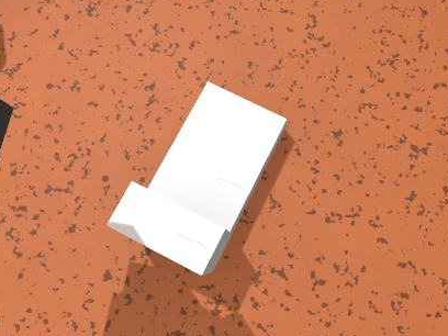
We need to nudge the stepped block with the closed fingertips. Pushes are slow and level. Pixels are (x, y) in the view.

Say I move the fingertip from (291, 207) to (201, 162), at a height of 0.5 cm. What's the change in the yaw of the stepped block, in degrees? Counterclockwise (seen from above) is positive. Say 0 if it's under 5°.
37
